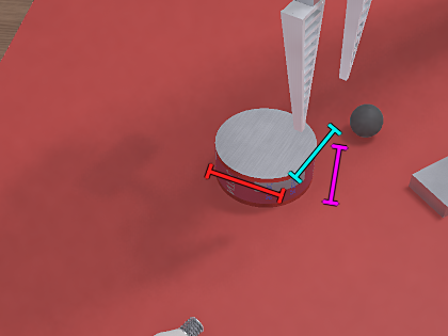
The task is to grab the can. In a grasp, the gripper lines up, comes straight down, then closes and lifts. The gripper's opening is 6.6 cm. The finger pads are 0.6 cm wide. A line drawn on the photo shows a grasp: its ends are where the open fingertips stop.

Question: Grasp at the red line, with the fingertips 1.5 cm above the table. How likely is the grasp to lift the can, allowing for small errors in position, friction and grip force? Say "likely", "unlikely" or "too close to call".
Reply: unlikely
